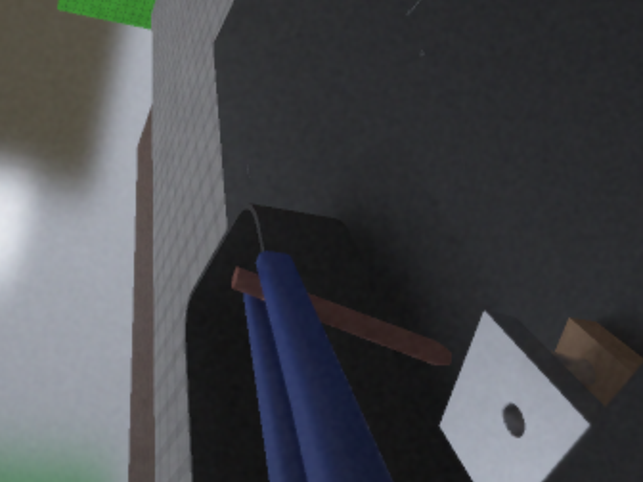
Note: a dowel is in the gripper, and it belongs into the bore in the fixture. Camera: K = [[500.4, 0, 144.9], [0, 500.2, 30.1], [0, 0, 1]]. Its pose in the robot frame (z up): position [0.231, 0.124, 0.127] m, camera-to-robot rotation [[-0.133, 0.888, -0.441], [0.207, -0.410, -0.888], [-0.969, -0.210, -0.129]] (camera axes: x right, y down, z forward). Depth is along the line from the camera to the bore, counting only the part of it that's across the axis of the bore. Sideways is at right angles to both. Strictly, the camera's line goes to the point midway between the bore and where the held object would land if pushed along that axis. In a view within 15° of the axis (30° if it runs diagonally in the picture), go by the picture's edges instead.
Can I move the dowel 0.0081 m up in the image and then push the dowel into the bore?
No. That move goes the wrong way. Tilt the dowel's rear end 8.0° down in the image and 4.1° towards the camera, pivoting on its tip. Shift the dowel 0.0081 m down in the image. Then guide it straight in.
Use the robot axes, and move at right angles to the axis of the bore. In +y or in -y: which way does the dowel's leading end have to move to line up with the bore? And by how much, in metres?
0.0007 m +y
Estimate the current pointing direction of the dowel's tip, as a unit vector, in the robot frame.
[0.20, 0.16, -0.97]
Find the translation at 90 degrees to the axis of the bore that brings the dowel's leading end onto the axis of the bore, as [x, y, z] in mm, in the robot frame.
[8.1, 0.7, 0.5]
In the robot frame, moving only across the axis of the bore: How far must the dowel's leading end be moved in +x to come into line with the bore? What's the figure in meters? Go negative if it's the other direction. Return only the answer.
0.0081
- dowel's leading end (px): (448, 357)
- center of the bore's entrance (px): (513, 419)
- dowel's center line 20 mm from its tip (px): (350, 321)
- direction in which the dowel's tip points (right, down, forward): [0.94, 0.31, -0.10]
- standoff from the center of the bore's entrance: 0.0122 m
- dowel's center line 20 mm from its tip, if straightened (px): (353, 336)
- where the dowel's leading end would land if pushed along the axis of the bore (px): (505, 370)
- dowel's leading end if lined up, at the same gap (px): (453, 406)
